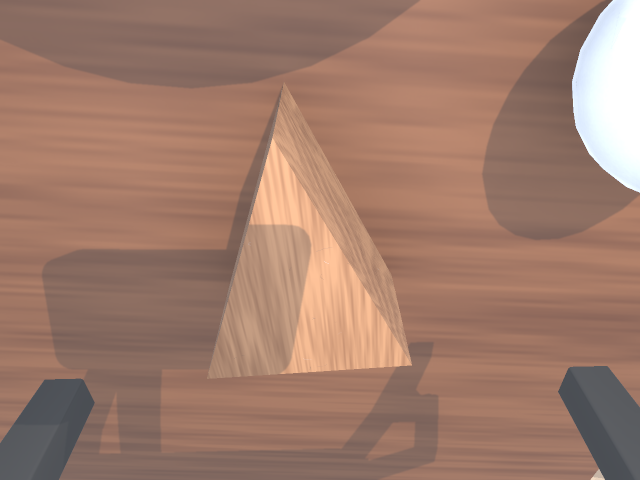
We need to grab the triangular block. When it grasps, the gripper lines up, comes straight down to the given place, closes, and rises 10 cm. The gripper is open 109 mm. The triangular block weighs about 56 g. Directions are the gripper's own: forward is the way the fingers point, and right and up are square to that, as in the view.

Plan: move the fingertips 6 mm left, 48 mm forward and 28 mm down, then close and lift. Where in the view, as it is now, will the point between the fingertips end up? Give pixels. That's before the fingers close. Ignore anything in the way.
(308, 324)

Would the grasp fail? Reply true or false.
true
